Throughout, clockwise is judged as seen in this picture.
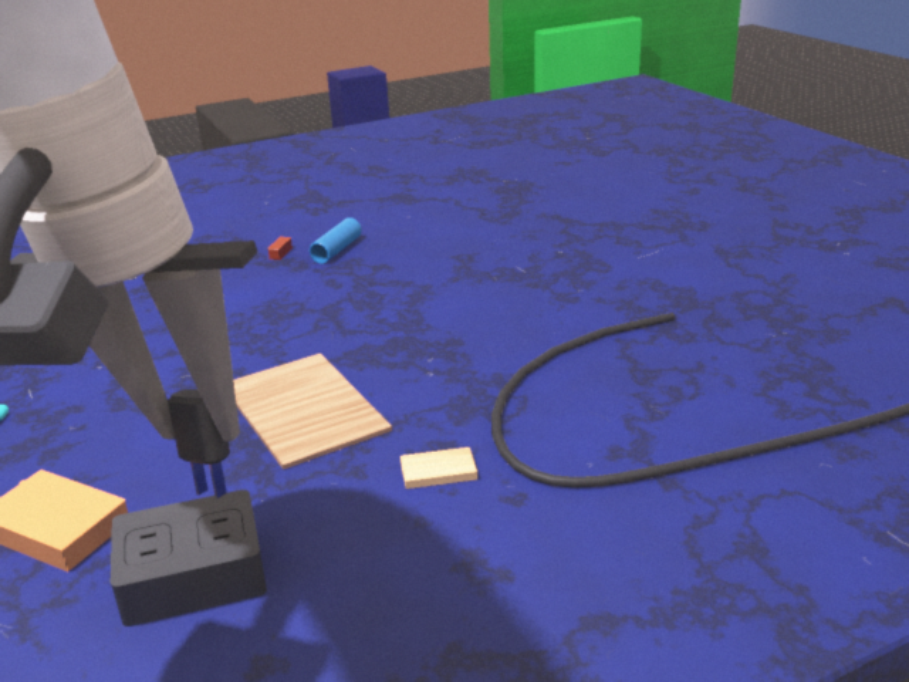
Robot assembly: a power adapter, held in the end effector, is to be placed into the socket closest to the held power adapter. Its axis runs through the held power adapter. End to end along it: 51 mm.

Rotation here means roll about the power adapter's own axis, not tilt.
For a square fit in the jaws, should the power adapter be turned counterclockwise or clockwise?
counterclockwise
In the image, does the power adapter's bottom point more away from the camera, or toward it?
away
